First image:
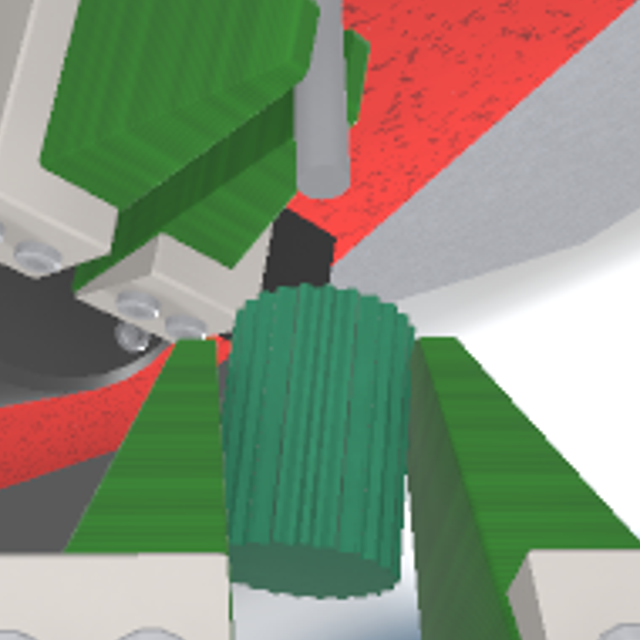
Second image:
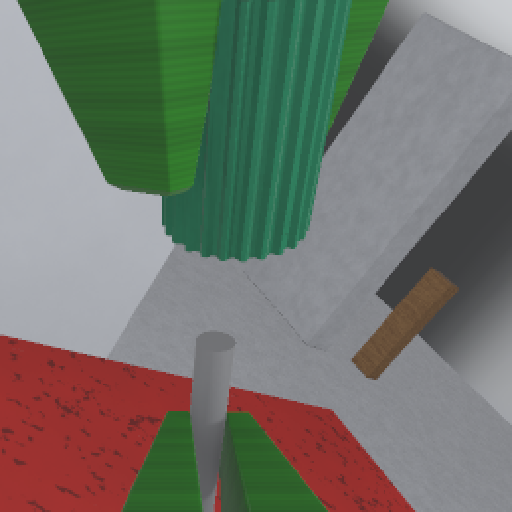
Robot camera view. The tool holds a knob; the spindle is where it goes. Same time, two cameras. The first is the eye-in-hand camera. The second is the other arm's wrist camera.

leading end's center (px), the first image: (324, 329)
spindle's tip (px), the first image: (323, 182)
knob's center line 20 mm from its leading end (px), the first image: (303, 539)
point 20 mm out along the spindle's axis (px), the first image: (330, 363)
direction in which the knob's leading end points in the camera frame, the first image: [0.13, -0.91, 0.40]
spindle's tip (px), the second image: (215, 341)
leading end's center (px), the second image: (234, 222)
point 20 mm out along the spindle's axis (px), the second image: (232, 181)
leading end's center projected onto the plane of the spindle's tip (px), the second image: (221, 345)
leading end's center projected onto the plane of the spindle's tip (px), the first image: (319, 190)
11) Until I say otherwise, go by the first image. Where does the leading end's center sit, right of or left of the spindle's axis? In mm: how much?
0 mm
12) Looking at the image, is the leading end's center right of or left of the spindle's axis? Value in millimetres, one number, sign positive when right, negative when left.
0
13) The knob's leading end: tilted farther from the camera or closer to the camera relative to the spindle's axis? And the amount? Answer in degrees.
closer, 3.1°
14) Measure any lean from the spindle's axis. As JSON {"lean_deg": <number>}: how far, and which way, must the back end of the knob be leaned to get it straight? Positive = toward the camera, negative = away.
{"lean_deg": 3.1}
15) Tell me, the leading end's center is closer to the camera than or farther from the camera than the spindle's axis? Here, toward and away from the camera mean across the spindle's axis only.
farther
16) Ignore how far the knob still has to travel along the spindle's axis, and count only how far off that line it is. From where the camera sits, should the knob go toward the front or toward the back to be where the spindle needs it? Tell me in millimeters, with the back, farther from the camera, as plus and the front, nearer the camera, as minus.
-1 mm
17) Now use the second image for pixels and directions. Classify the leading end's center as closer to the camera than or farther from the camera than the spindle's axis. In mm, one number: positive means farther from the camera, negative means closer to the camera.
-1
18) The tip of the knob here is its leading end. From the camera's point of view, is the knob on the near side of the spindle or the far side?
The near side.
